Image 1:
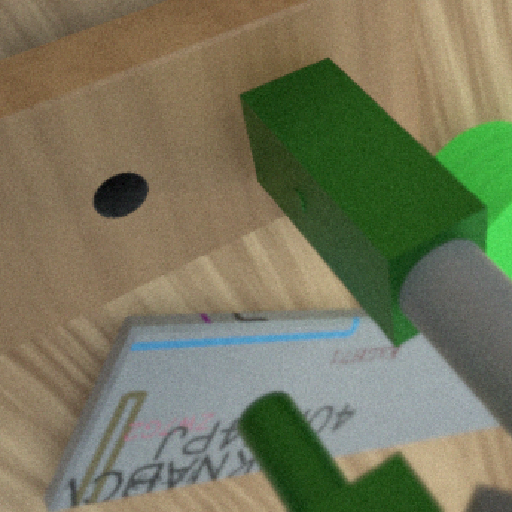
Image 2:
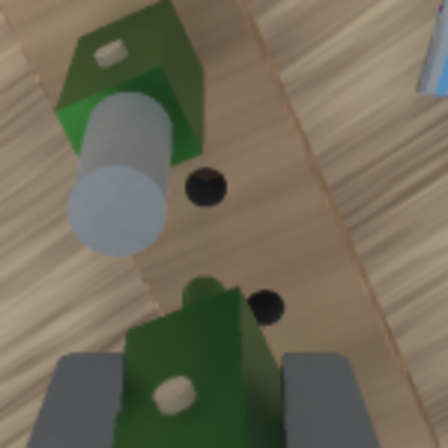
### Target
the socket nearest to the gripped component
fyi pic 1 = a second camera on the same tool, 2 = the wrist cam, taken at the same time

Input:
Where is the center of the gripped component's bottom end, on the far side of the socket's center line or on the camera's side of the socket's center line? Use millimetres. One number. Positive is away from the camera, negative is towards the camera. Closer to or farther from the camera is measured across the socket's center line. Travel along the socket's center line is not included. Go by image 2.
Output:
0
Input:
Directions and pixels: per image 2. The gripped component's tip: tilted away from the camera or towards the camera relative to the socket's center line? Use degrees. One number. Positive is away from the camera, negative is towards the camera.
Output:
0
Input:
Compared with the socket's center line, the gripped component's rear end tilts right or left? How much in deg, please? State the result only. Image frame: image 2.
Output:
0°
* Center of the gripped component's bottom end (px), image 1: (263, 413)
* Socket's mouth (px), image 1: (121, 195)
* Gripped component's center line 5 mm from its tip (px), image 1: (299, 468)
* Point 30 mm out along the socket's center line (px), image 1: (292, 456)
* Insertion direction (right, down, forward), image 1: [-0.59, -0.54, 0.60]
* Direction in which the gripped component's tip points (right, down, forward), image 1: [-0.59, -0.54, 0.60]
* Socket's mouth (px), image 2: (206, 187)
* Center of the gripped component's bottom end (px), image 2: (204, 295)
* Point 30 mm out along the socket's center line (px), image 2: (204, 315)
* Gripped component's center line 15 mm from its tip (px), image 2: (203, 378)
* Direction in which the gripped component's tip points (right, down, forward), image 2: [0.02, -0.46, 0.89]
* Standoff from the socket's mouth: 26 mm
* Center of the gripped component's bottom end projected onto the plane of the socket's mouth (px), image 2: (206, 187)
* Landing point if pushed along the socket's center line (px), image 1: (121, 195)
